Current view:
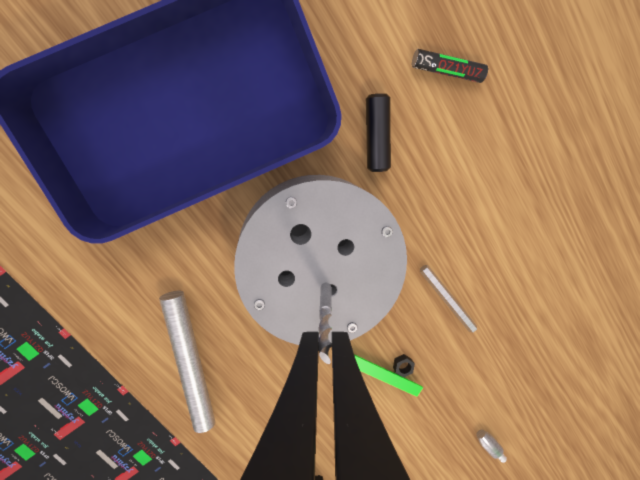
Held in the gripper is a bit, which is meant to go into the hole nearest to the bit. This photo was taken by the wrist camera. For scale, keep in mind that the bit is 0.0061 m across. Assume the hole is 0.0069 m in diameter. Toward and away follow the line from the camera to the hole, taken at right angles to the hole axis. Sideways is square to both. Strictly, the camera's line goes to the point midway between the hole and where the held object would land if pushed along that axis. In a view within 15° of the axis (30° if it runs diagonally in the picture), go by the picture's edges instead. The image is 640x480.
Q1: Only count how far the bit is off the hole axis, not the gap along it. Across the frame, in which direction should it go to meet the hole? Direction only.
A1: right

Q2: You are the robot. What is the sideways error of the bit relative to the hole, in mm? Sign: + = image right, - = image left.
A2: -1.9 mm

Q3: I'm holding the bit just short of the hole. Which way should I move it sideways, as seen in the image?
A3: Right.

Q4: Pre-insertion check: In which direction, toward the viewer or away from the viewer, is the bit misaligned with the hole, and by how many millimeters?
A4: Toward the viewer, 3.2 mm

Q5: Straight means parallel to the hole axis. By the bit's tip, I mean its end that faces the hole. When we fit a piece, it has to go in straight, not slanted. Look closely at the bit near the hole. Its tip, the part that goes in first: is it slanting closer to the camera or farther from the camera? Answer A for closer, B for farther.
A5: B

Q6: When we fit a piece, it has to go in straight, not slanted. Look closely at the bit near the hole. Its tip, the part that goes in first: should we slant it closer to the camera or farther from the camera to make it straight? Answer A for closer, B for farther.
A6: A

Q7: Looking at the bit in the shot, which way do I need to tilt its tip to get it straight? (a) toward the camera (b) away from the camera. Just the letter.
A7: a

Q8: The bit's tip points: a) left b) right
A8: b

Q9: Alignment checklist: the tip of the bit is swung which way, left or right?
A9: right
